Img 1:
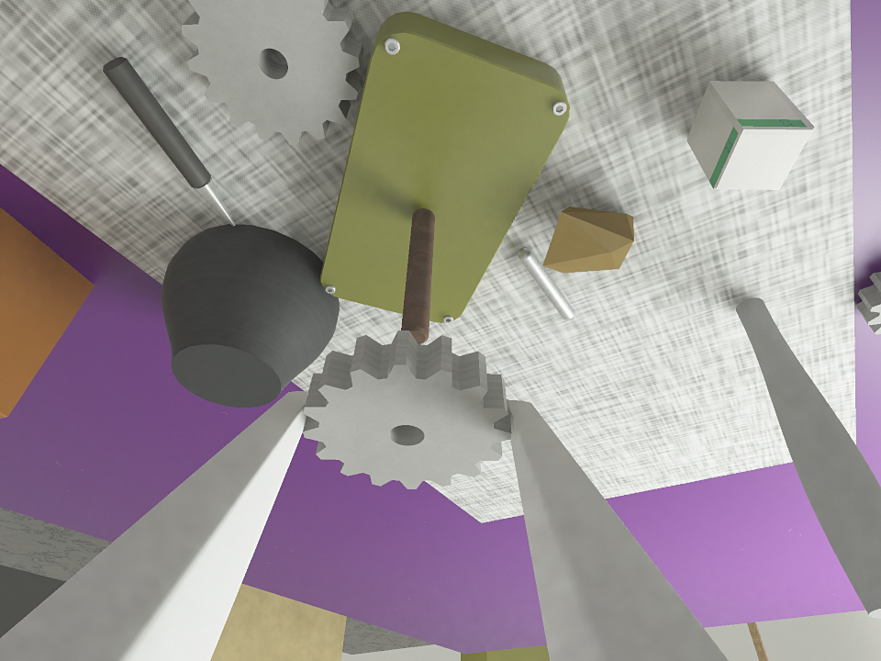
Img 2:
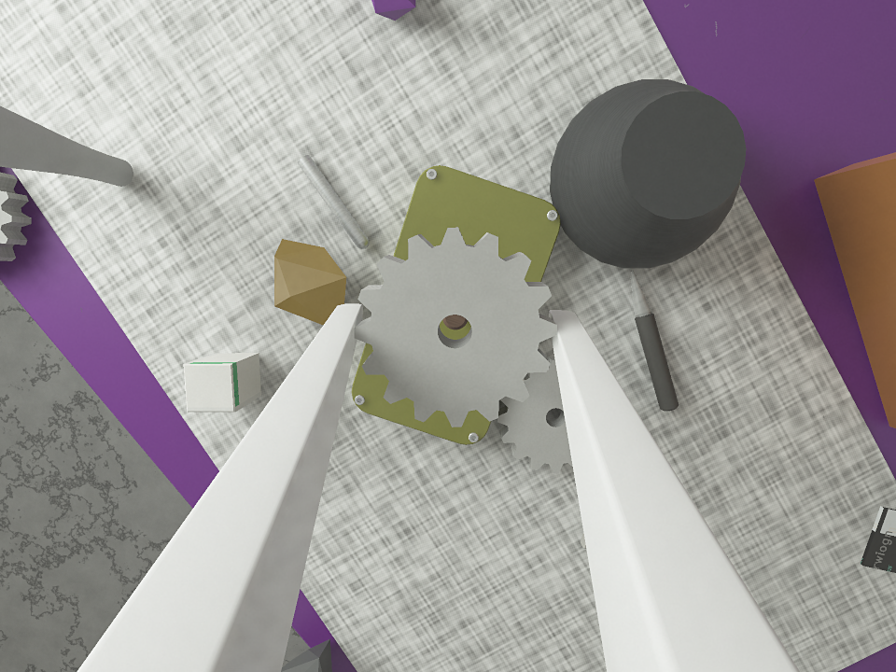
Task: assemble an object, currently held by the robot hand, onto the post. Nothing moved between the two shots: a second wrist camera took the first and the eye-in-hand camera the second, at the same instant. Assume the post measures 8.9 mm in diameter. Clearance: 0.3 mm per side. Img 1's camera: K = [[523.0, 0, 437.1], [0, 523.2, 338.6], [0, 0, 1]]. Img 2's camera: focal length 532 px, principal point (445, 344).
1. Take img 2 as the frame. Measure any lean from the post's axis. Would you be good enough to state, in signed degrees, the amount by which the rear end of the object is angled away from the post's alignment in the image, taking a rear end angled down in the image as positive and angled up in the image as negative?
+4.9°
